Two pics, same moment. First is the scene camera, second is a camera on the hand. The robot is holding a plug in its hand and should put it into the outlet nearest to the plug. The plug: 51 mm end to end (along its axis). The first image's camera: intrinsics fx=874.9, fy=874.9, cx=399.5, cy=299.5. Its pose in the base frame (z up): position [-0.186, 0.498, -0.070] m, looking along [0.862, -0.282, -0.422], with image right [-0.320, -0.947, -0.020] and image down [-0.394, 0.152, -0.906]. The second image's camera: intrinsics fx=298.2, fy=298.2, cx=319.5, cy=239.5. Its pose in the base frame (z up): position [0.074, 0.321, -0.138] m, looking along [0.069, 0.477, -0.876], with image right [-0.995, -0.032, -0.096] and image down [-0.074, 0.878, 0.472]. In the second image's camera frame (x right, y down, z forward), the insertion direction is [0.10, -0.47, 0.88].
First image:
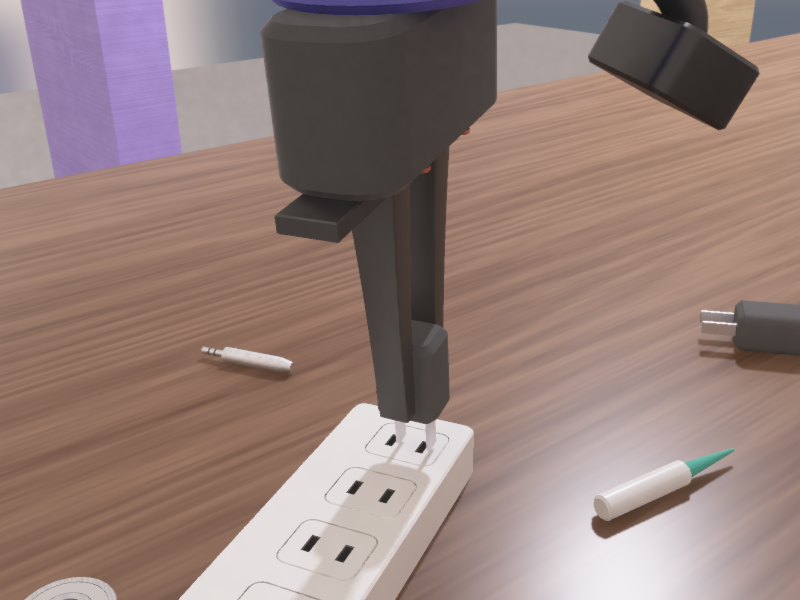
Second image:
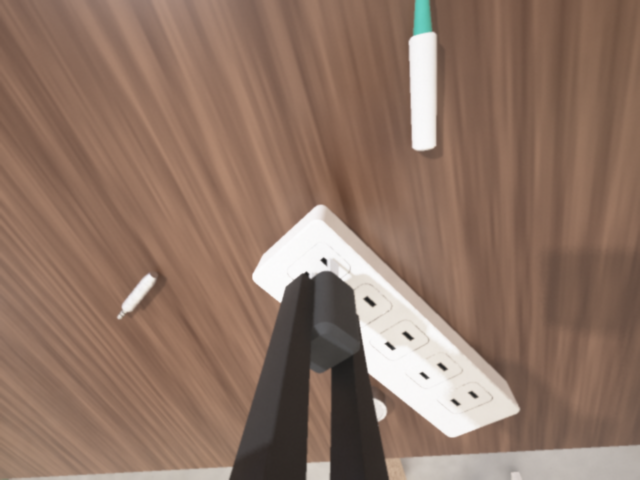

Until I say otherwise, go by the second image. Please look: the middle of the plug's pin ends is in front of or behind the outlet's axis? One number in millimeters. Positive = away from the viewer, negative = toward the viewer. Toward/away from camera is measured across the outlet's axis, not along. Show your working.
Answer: The second image: tip at (324, 268), outlet at (318, 270)
The first image: tip at (416, 442), outlet at (407, 443)
Let g be the gap along the axis, d the offset away from the second image's camera, and s the offset to the right in the second image
s ≈ 2.7 mm
In the second image it looks -1.5 mm out along the axis: 0.57 g + 0.82 d - 0.01 s = -1.5
In the first image it looks 0.3 mm out along the axis: 0.83 g - 0.12 d - 0.55 s = 0.3
Solving: g = 1.7 mm, d = -3.0 mm
Final answer: -3.0

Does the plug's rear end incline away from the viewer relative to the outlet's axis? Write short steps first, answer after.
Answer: If it were straight, the plug would be seen about 34° from end-on
It's seen about 37° from end-on
Its rear end leans 37 - 34 = 3° away from the viewer, so its tip points toward the viewer
Final answer: yes

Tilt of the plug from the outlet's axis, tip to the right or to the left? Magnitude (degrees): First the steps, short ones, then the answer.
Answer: Tip at (324, 268)
50 mm back along its center line: (322, 352)
If it were straight, that would be at (312, 346)
The difference has a component of 11.1 px to the right
At about 2.78 px/mm, that's 11.1 / 2.78 = 4.0 mm
Its rear end leans asin(4.0 / 50) = 5° that way, so its tip points to the left
Final answer: 5° left
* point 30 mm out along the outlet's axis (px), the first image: (405, 376)
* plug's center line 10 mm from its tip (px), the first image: (415, 422)
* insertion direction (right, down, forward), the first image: [0.02, 0.91, 0.42]
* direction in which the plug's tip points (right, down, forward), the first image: [0.05, 0.86, 0.50]
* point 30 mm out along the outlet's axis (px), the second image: (311, 309)
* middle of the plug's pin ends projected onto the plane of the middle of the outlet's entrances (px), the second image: (324, 266)
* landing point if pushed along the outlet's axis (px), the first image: (416, 446)
